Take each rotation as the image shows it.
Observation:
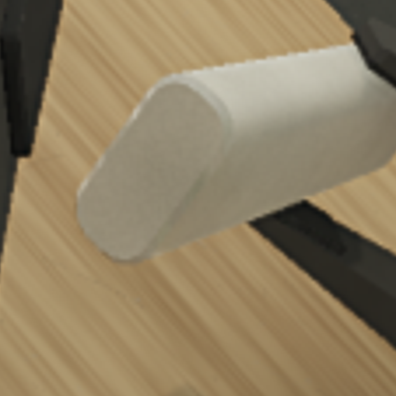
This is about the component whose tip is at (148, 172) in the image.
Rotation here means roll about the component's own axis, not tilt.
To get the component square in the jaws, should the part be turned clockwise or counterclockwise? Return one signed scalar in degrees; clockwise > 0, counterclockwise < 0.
+6
